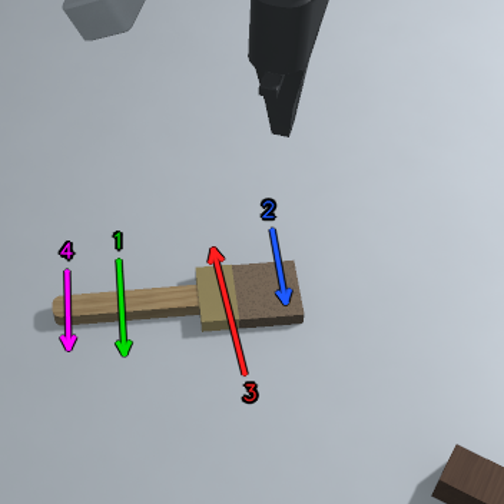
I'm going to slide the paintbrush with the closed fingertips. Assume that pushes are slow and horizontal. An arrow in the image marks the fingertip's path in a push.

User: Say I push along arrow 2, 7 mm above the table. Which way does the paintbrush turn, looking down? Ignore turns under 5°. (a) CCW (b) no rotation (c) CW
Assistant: c
